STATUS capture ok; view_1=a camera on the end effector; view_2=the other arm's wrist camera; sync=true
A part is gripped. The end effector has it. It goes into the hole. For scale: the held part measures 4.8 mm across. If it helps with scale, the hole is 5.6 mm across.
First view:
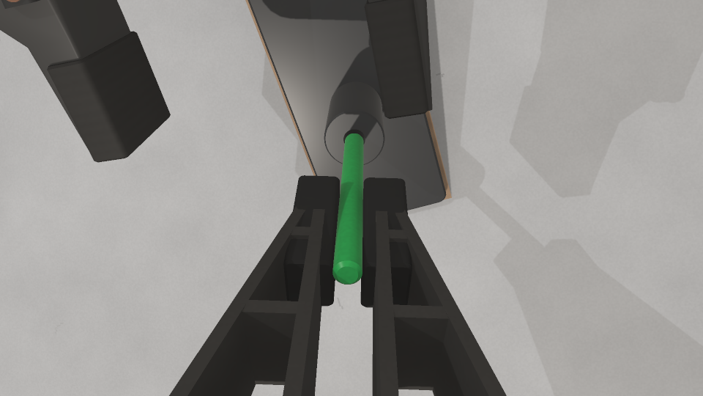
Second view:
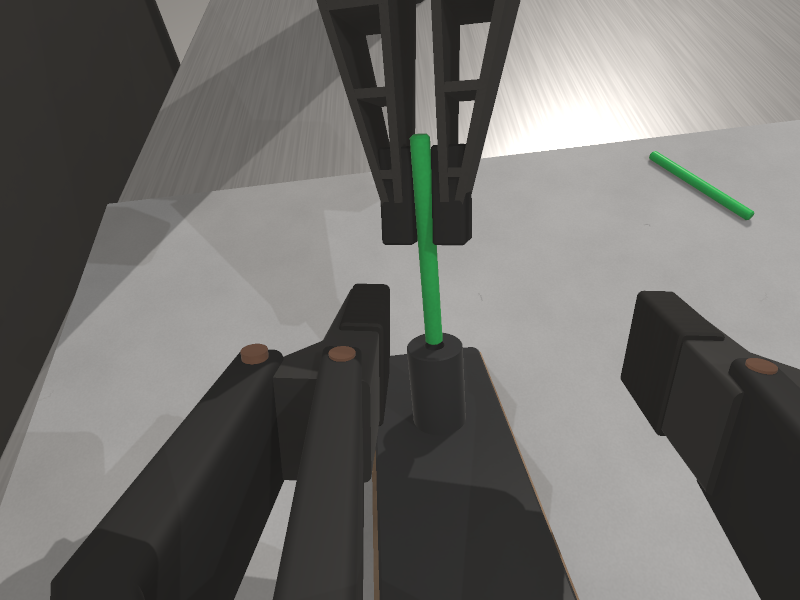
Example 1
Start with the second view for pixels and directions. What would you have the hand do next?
It's lined up and straight, so slide it straight in.
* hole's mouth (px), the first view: (354, 139)
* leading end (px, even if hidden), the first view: (354, 141)
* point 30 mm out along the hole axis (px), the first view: (351, 195)
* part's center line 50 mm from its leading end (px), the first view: (348, 254)
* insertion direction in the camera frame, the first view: [0.02, -0.48, 0.88]
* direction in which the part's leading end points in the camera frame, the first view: [0.02, -0.47, 0.88]
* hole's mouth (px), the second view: (434, 345)
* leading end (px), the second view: (434, 342)
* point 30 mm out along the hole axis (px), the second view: (427, 243)
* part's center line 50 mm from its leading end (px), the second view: (421, 159)
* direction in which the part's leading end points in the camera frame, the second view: [0.09, 0.90, 0.42]
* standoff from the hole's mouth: 1 mm
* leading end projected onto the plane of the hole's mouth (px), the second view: (434, 345)
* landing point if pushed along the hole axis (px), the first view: (354, 139)
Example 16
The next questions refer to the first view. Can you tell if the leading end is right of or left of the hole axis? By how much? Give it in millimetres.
0 mm
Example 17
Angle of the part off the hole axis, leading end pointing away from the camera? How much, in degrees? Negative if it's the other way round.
0
